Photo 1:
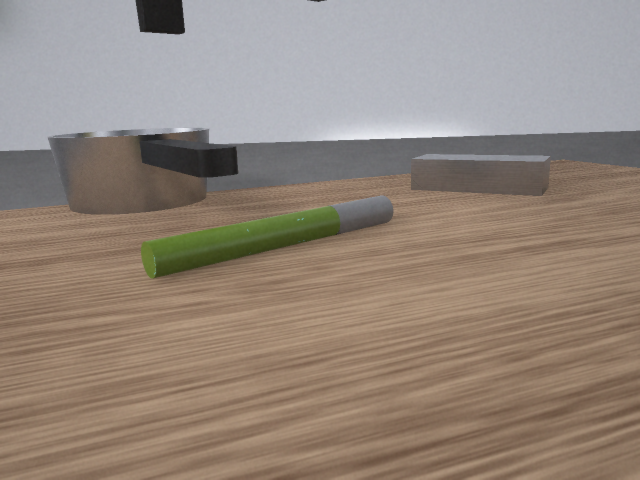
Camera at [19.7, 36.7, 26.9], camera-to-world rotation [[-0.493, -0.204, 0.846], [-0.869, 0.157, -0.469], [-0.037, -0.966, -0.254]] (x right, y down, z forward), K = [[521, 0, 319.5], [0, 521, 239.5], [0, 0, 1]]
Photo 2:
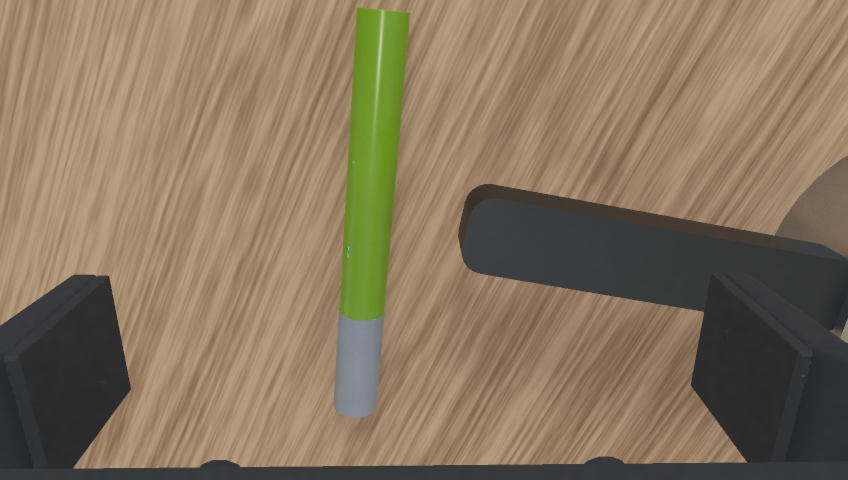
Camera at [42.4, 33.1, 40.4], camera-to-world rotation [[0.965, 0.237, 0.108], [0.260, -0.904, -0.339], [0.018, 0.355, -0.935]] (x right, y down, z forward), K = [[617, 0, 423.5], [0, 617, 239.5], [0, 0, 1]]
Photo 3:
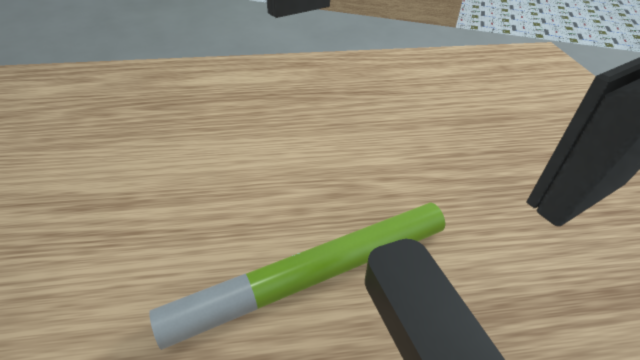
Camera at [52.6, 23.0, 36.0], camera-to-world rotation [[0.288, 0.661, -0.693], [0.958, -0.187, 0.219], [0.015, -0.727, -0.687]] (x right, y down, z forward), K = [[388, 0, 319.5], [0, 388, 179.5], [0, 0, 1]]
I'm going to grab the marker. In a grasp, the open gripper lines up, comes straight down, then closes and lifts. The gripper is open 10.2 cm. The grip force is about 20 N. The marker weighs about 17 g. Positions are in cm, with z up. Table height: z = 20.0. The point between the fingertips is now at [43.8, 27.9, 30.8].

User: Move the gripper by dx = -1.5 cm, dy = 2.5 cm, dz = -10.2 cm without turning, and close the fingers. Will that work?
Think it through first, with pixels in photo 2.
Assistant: Open fingertips: [224, 92] and [548, 93]
Their height above the table: 0.6 cm
Way in: clear.
The fingers overlap it by 1.0 cm from their tips.
Width at the pads: 1.8 cm
Once gripped, the pads press on it head-on.
Weight: about 17 g
Center of mass: [367, 231], 4.6 cm horizontally from the middle of where it's gripped
The pads can hold that.
Answer: Yes.
